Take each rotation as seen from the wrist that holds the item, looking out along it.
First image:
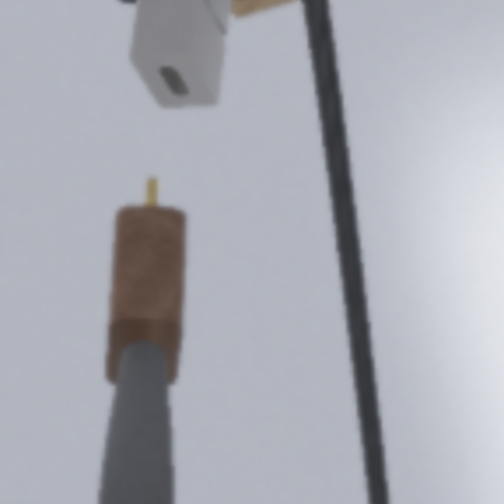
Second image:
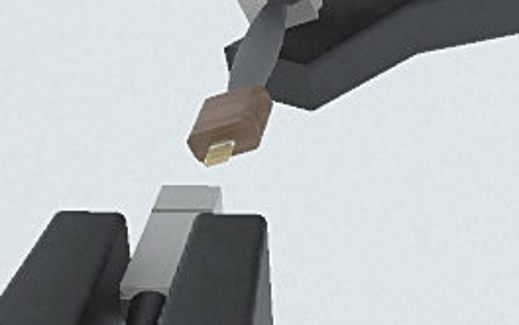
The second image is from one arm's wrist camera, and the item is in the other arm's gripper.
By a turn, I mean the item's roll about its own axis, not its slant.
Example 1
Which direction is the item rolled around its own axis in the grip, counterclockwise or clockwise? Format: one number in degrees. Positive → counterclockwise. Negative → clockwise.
-14
